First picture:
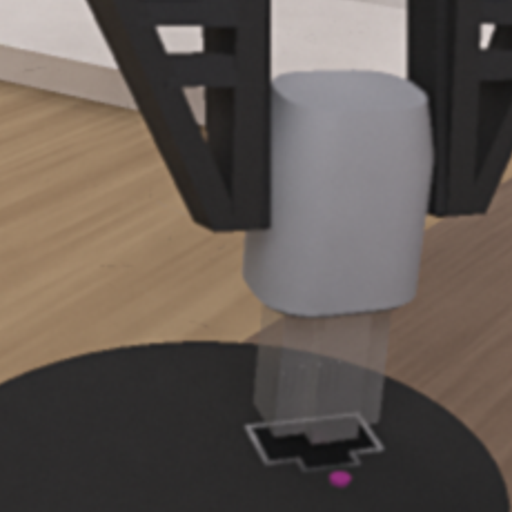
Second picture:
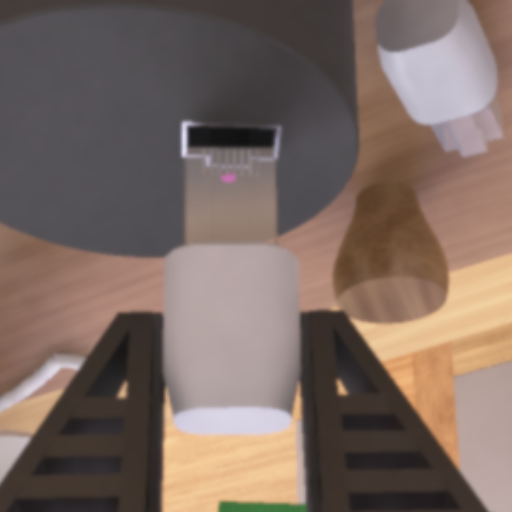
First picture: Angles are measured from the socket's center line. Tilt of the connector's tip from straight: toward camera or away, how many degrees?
Away, 2°

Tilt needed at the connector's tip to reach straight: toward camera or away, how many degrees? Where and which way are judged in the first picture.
Toward, 2°
